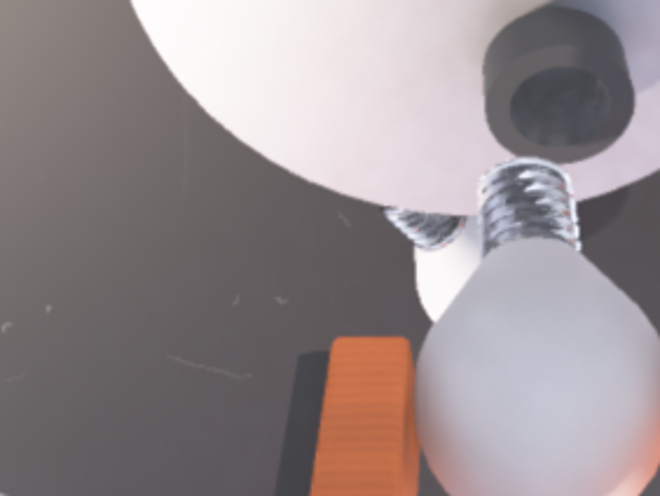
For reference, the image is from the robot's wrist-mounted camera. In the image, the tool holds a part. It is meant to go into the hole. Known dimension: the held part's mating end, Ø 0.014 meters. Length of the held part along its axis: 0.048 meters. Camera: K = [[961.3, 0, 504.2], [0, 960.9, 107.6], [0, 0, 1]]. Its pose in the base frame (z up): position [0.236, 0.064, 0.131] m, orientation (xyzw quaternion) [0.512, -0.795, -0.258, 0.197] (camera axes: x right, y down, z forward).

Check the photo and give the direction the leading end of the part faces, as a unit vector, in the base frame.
[0.17, -0.06, -0.98]
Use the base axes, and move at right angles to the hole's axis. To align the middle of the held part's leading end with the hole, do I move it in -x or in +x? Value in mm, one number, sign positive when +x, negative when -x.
2.8
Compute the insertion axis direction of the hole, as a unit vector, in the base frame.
[0.00, 0.00, -1.00]
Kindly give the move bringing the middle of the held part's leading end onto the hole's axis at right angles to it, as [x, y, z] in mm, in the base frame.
[2.8, -7.9, 0.0]
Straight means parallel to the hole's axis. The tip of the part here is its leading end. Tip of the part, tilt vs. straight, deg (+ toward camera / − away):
10°
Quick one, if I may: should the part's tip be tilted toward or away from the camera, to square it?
Away
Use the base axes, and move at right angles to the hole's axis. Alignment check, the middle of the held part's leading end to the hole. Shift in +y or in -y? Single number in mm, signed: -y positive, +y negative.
7.9
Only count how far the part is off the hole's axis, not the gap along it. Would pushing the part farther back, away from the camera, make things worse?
Yes
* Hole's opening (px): [560, 108]
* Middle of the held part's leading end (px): [523, 184]
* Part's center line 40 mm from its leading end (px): [548, 455]
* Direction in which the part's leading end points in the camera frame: [-0.06, -0.74, 0.67]
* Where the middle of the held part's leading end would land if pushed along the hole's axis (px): [519, 138]
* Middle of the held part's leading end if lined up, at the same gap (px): [567, 154]
